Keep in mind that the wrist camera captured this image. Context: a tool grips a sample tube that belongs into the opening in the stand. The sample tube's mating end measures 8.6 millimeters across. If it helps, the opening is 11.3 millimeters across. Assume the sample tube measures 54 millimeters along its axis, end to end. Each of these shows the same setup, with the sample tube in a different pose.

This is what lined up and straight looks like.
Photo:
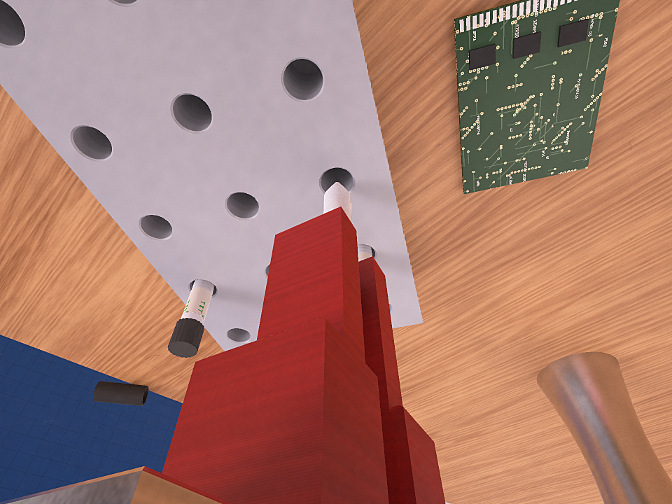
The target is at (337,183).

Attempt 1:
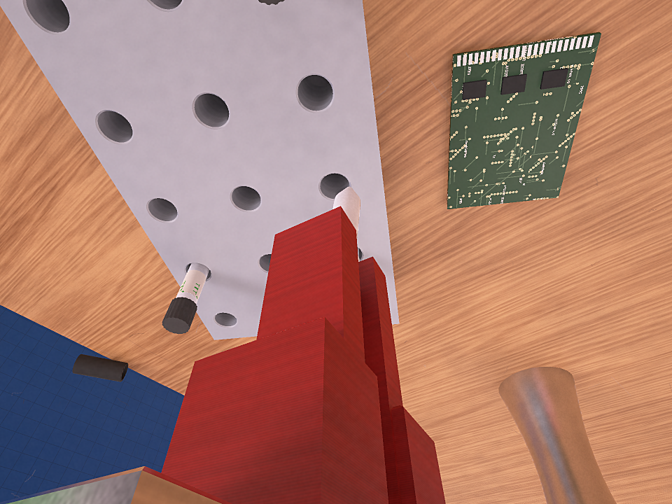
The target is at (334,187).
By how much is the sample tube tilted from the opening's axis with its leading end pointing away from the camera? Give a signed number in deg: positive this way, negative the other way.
1

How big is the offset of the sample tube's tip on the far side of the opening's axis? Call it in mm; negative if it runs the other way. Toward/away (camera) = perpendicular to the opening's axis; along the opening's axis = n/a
-7.0

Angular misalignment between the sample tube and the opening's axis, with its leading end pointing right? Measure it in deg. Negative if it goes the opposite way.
4

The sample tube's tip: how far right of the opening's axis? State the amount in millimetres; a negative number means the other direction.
5.2
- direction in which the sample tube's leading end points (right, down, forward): [0.10, -0.65, 0.75]
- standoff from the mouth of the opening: 12.0 mm

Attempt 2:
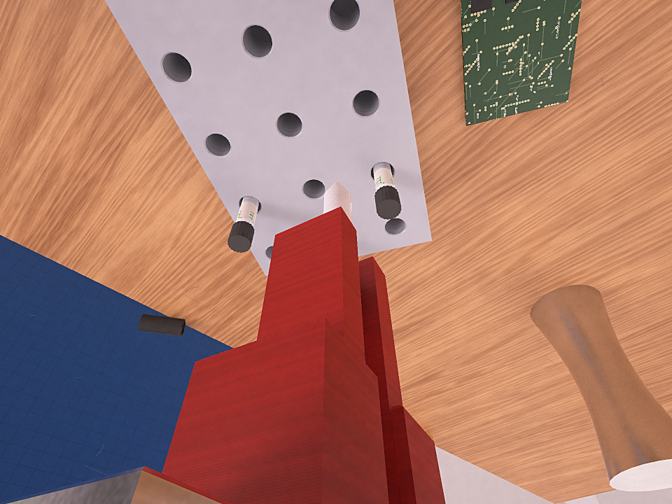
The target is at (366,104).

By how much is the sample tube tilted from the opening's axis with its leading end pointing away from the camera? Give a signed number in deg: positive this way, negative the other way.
0

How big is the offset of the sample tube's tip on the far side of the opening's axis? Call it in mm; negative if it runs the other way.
5.3

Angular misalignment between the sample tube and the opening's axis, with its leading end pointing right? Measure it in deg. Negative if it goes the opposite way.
0

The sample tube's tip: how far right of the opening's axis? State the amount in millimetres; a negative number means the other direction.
-13.4
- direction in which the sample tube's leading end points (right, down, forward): [-0.01, -0.67, 0.74]
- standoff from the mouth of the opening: 53.3 mm

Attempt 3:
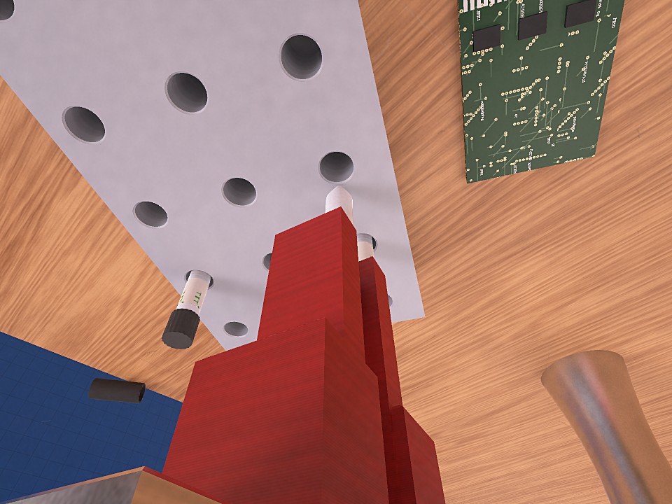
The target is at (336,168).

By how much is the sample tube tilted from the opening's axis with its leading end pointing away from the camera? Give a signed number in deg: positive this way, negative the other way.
1

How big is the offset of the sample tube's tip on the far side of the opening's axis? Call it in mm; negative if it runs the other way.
7.2

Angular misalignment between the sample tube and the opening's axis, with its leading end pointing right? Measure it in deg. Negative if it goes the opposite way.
1

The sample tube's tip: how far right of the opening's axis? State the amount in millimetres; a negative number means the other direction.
0.8
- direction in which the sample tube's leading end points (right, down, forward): [0.00, -0.65, 0.76]
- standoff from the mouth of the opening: 0.8 mm

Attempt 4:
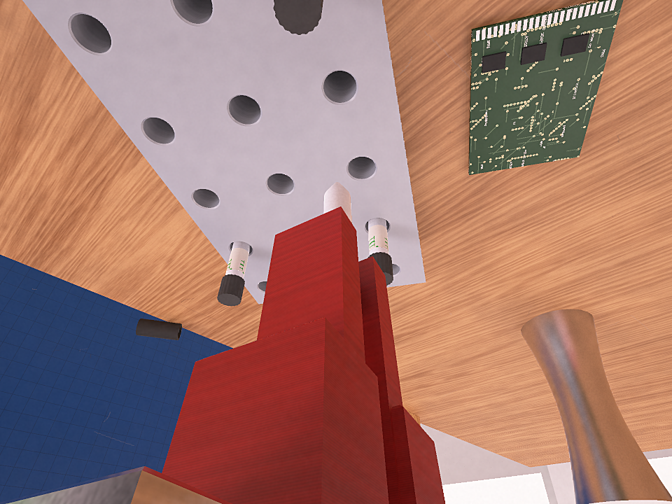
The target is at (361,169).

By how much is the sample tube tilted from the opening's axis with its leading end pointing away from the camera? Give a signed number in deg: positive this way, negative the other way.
8

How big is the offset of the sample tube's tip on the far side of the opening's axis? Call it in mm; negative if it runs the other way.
-12.8

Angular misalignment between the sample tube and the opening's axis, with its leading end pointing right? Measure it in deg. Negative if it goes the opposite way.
-2

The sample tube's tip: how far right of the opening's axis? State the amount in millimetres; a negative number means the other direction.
-9.1
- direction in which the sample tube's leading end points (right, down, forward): [-0.01, -0.67, 0.74]
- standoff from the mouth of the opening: 24.5 mm
